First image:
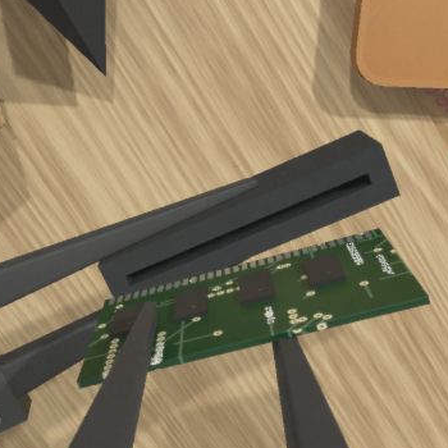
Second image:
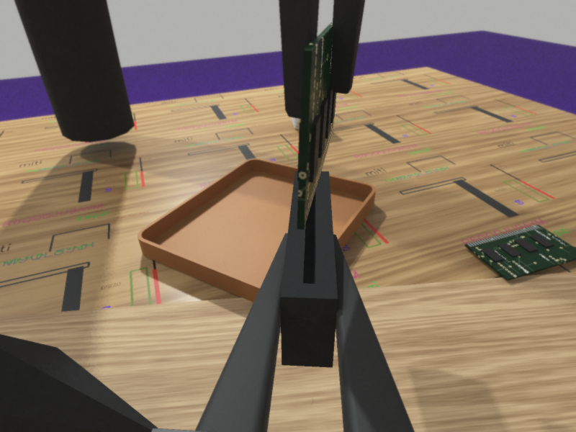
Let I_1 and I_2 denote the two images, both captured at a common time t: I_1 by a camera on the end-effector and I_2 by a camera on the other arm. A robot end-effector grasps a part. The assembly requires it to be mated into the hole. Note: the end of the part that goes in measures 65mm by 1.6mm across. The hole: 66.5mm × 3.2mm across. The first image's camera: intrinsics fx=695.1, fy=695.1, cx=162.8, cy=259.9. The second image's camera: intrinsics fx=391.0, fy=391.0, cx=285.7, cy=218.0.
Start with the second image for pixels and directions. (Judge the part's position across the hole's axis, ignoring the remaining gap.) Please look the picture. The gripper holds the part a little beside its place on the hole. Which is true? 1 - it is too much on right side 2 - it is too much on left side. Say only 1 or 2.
1
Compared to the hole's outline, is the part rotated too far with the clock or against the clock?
with
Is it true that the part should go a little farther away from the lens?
Yes
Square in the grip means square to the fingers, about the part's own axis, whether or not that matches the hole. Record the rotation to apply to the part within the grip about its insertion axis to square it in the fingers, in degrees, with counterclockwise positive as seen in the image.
-17.2°
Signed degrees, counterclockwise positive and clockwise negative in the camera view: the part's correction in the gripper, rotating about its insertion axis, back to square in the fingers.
-17.2°
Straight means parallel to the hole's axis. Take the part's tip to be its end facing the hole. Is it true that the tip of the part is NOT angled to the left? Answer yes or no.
no
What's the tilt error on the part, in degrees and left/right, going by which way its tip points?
1.5° left
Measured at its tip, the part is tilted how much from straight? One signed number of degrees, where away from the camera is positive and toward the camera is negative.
+1.8°
